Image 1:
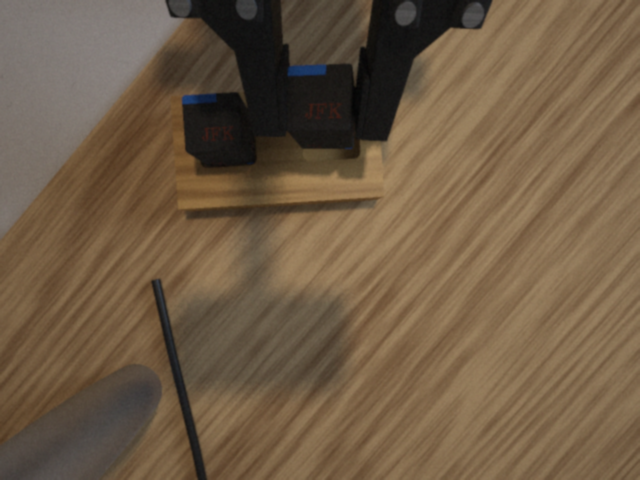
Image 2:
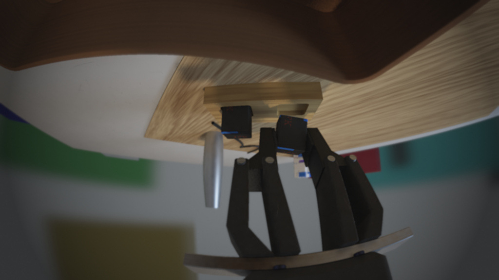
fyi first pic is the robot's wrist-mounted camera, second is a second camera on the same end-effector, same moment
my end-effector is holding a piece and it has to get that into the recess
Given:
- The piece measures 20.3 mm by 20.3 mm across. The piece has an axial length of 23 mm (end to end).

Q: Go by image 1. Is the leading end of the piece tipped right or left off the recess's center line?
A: Right
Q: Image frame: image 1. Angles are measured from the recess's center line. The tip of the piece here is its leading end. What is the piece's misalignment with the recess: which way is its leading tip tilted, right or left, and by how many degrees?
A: Right, 9 degrees
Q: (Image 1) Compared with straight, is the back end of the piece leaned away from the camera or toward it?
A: Toward the camera
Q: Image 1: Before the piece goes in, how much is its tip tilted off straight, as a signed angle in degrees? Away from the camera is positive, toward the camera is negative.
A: +2°
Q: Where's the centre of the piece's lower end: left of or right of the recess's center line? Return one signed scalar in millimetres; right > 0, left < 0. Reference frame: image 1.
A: -1.6
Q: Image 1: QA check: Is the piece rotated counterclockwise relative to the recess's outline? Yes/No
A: No
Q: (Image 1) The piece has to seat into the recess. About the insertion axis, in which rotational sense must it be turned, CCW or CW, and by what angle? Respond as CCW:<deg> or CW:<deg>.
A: CCW:6
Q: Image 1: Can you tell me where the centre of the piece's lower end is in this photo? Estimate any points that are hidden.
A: x=327, y=122
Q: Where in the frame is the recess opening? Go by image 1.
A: x=330, y=131
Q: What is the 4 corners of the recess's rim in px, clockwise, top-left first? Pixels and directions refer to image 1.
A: x=300, y=104, x=357, y=100, x=361, y=158, x=304, y=161
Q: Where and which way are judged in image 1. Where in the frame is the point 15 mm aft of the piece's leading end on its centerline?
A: x=322, y=107
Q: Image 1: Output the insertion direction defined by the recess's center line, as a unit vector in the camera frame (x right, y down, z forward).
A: [0.01, -0.02, 1.00]
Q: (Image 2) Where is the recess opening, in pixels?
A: x=292, y=110
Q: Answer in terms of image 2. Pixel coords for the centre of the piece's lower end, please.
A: x=291, y=121
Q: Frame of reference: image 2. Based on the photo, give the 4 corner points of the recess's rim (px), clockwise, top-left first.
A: x=277, y=104, x=309, y=103, x=304, y=115, x=276, y=115
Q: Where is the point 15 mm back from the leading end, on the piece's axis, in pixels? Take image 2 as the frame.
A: x=289, y=140
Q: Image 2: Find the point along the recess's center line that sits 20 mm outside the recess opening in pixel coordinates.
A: x=294, y=135
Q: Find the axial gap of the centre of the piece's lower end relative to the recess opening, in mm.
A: 9.4
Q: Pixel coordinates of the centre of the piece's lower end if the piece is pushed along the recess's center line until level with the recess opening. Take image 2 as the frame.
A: x=290, y=109
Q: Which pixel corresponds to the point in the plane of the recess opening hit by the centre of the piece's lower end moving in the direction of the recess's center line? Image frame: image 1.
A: x=327, y=129
